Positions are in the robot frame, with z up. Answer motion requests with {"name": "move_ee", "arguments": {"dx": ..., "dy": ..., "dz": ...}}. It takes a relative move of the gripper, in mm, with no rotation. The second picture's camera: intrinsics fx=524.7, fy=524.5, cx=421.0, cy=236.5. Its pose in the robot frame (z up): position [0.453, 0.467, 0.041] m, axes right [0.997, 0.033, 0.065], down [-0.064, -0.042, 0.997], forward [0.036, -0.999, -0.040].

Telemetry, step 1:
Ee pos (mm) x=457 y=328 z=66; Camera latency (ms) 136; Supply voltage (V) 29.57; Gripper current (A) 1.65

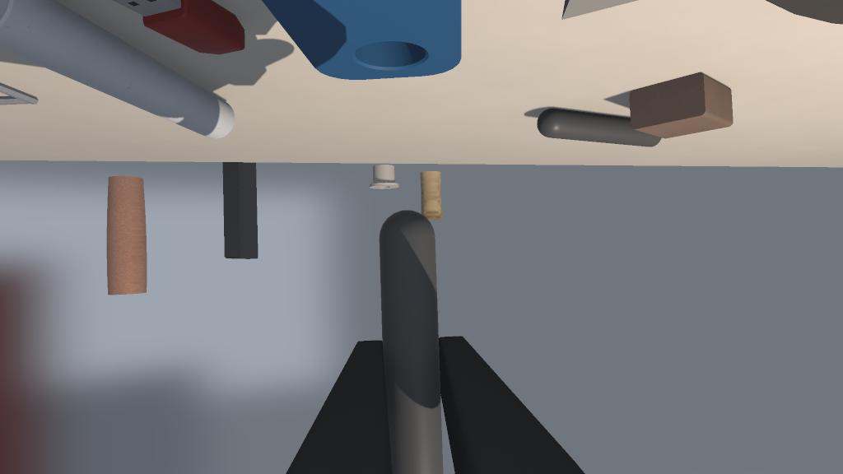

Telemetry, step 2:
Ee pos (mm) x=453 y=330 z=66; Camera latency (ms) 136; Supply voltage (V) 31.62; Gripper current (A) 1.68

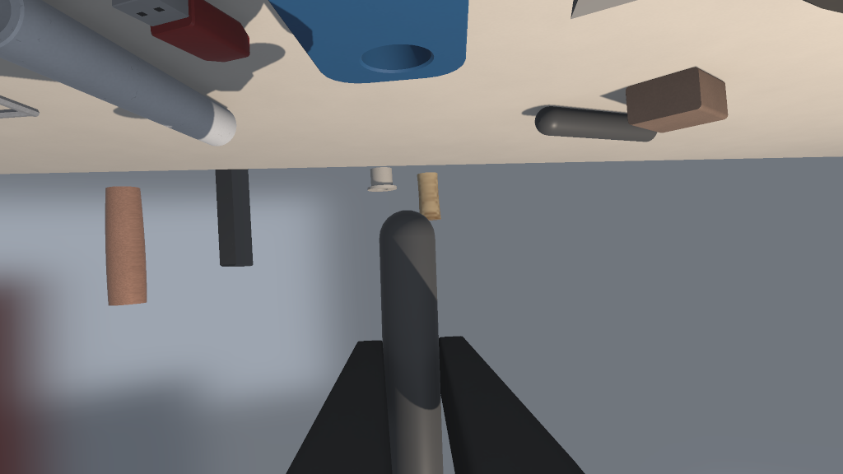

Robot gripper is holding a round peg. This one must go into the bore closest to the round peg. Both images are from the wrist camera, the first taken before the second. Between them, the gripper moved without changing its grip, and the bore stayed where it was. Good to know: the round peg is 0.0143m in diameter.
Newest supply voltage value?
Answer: 31.62 V

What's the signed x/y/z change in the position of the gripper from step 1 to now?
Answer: x=-4 y=2 z=0

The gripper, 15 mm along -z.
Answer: {"name": "move_ee", "arguments": {"dx": 0, "dy": 0, "dz": -15}}
